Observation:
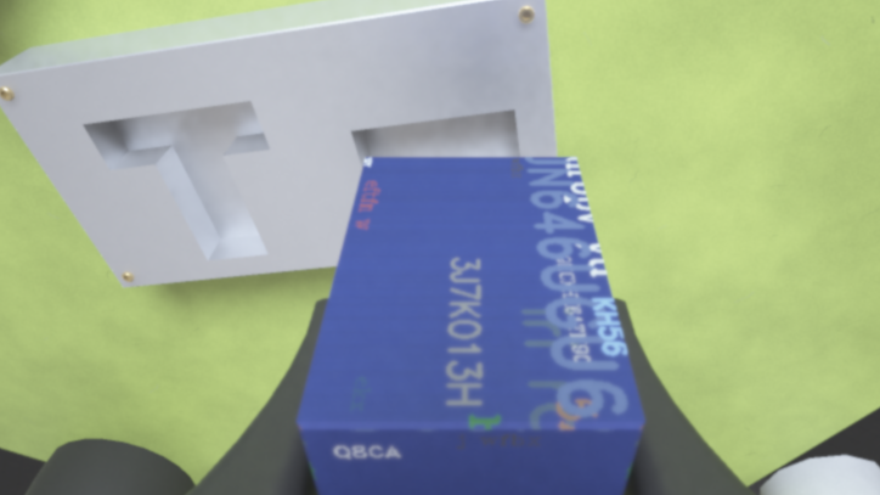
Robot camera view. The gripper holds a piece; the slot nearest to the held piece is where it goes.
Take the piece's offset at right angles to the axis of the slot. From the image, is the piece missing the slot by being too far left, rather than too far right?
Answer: No
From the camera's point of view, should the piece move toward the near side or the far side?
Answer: Toward the far side.
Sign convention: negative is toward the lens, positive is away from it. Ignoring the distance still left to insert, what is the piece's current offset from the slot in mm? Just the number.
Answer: -13.4
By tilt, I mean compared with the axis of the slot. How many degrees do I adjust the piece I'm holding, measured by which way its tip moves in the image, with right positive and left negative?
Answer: 3°
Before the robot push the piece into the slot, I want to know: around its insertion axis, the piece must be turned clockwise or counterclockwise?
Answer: Counterclockwise
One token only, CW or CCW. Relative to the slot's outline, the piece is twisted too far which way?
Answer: CW
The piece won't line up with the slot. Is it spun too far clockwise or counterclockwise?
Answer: It's spun 9° too far clockwise.
